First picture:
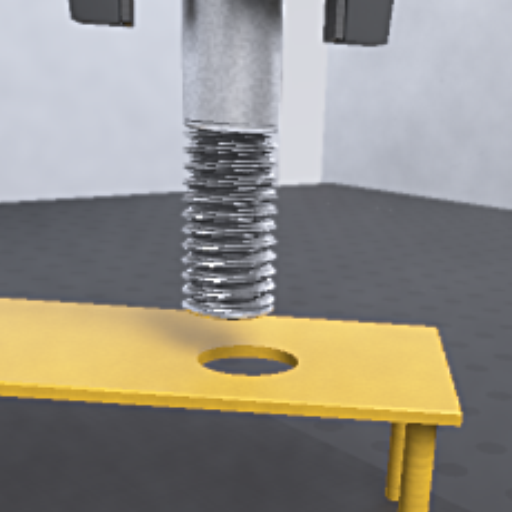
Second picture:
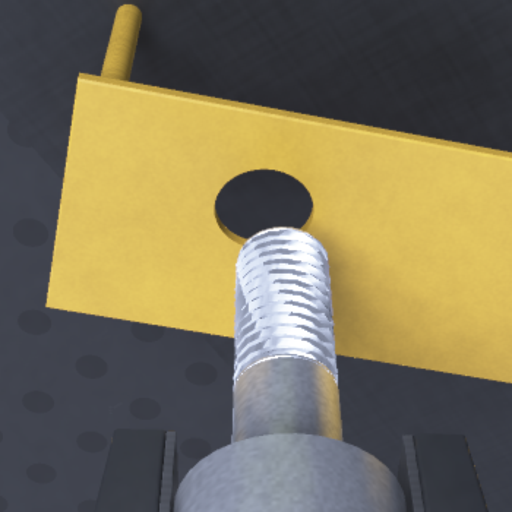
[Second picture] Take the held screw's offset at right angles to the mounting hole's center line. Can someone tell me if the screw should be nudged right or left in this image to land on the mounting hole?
It should be nudged left.
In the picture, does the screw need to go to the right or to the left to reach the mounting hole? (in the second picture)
It needs to go to the left.
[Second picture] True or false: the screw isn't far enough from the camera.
False
